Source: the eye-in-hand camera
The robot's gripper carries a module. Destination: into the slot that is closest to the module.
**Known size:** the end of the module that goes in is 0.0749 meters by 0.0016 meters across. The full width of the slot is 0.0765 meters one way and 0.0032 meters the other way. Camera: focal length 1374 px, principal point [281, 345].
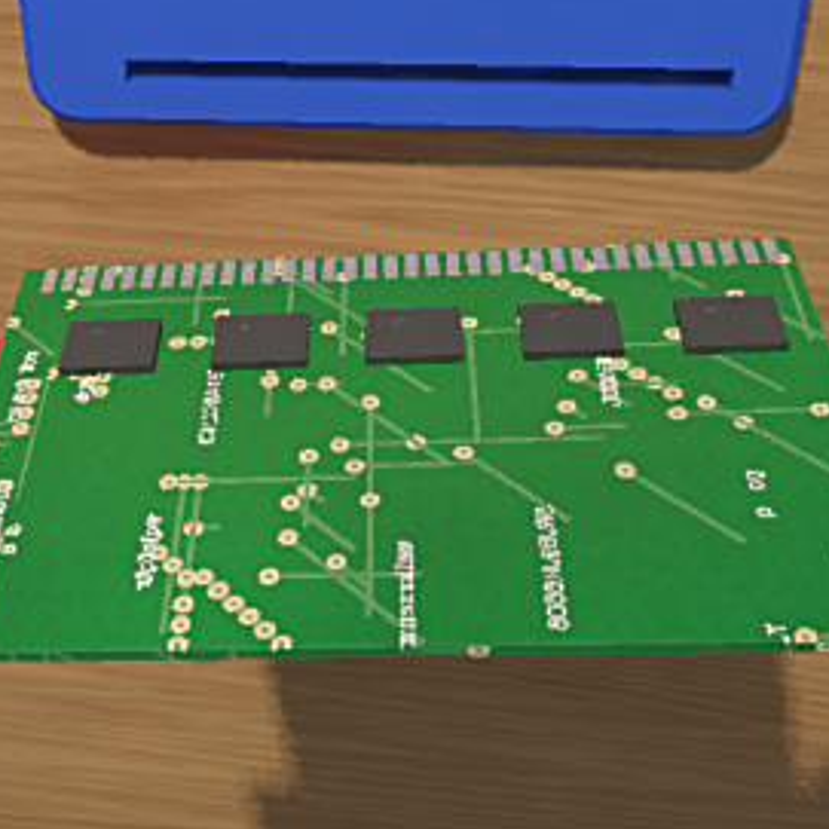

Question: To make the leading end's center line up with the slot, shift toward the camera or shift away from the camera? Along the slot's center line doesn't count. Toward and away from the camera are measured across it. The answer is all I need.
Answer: Toward
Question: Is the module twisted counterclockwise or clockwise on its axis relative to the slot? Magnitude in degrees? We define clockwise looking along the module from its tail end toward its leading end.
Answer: Counterclockwise, 3.4 deg
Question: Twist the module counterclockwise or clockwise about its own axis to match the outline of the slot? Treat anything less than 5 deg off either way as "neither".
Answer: neither
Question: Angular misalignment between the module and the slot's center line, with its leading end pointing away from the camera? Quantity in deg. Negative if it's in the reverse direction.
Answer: -9.7
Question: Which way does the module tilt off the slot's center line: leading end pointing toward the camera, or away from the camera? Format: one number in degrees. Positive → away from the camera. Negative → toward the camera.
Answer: -9.7
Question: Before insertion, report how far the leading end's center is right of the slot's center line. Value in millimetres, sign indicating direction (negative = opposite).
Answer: -1.7
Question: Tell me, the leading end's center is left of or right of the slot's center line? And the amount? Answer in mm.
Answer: Left, 1.7 mm
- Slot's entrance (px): [422, 76]
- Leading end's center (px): [396, 259]
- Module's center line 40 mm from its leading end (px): [401, 572]
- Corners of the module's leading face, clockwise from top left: [41, 267], [770, 236], [768, 250], [44, 280]
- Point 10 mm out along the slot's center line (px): [421, 104]
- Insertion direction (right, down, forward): [0.10, -0.51, 0.85]
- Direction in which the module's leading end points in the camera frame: [0.05, -0.65, 0.76]
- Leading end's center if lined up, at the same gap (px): [415, 238]
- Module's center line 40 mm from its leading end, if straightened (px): [379, 506]
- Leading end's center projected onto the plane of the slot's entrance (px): [408, 93]
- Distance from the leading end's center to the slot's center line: 2.9 mm
